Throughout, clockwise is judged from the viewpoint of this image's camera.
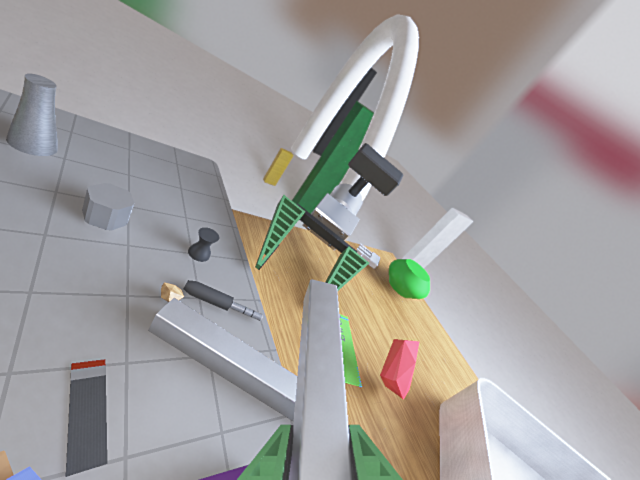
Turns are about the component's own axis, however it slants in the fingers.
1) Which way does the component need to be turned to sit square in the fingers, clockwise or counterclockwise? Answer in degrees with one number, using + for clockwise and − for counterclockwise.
-16
